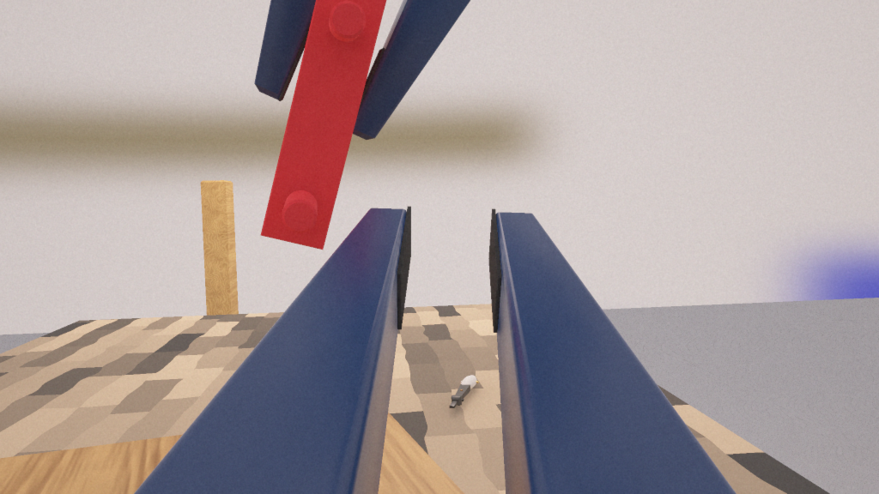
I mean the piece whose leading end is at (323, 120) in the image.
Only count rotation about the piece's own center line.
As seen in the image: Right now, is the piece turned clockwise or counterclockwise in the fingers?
Counterclockwise
